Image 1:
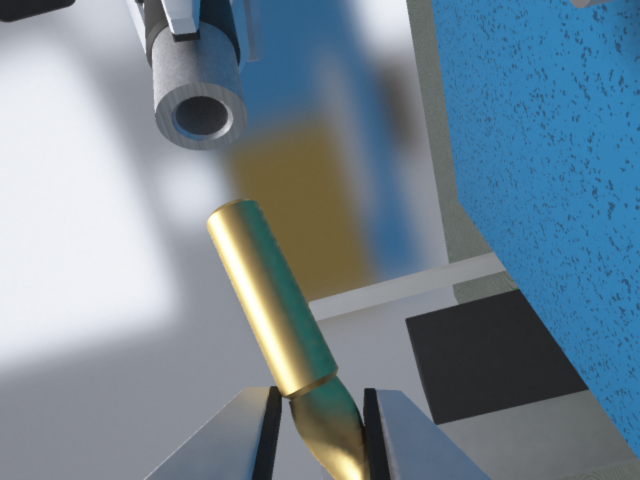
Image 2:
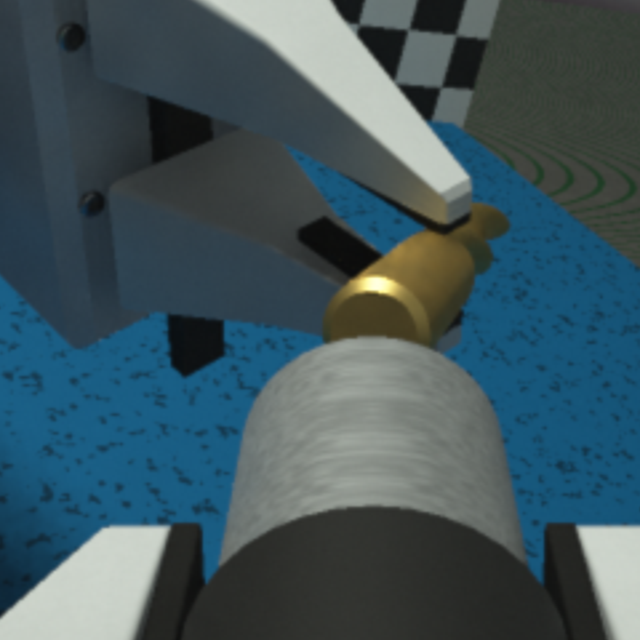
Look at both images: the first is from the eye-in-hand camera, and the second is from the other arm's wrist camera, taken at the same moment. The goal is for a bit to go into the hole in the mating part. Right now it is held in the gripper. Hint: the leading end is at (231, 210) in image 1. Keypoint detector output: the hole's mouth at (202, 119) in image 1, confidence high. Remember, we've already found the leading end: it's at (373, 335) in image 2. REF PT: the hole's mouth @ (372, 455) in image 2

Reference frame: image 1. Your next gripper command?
Swing the bit's tail end 15° to the left and 12° toward the viewer, pivoting on its leading end. Shift the bit 4 mm to the left. Then guide it straight in.
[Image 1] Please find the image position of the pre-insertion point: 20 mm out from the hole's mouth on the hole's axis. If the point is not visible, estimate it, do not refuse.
(210, 182)
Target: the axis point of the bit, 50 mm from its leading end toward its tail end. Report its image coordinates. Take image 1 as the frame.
(335, 436)
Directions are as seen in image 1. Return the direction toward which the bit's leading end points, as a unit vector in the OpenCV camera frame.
[-0.44, -0.86, 0.24]
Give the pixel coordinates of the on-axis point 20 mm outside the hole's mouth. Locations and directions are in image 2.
(371, 342)
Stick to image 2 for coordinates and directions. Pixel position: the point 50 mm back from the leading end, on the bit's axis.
(444, 261)
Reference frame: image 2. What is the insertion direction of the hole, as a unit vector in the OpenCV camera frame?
[-0.02, 0.28, -0.96]
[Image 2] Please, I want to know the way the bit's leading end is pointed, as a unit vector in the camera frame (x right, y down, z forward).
[-0.24, 0.03, -0.97]
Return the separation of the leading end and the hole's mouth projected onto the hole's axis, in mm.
28 mm
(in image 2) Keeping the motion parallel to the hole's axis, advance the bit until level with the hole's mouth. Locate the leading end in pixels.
(374, 491)
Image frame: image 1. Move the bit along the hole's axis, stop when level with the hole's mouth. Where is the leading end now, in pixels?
(217, 118)
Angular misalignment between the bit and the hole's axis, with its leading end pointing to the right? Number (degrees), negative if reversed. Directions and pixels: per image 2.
-12
